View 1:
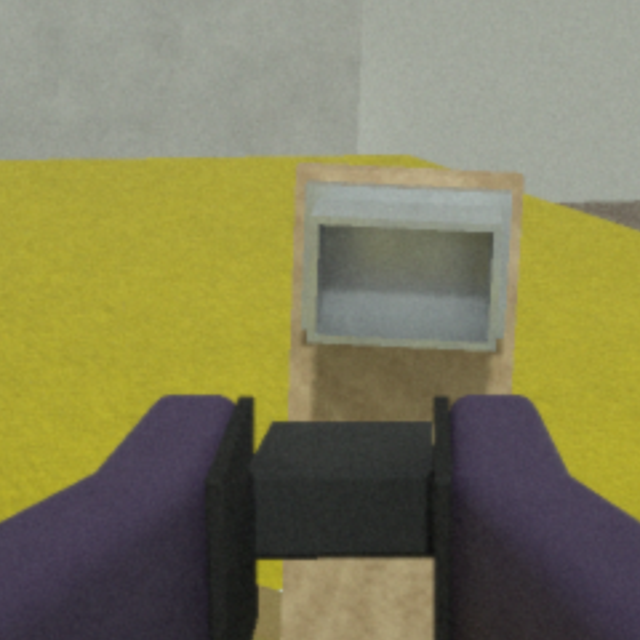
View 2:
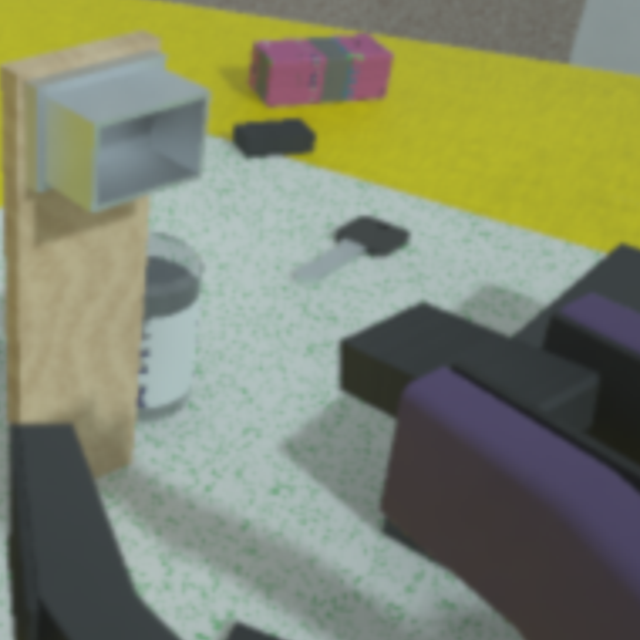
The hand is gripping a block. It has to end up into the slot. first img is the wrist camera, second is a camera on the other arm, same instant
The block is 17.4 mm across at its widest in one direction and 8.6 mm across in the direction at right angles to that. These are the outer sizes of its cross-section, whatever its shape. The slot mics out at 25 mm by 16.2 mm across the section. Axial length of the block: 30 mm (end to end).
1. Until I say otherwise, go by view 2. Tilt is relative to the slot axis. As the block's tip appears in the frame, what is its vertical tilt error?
Tip tilted down

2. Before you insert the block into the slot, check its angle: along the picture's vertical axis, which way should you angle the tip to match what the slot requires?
Up

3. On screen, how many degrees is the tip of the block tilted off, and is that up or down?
6°, down

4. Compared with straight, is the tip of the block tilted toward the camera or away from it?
The tip is tilted 4° away from the camera.

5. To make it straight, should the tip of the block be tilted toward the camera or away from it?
The tip should be tilted 4° toward the camera.

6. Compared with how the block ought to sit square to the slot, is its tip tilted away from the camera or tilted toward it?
Away from the camera

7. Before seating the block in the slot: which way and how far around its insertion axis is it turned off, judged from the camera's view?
counterclockwise 3°

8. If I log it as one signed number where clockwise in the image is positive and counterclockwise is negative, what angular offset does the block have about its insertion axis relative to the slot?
-3°

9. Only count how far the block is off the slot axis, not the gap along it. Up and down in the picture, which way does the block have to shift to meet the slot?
Up

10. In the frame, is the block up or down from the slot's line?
It's down from the line in the frame.
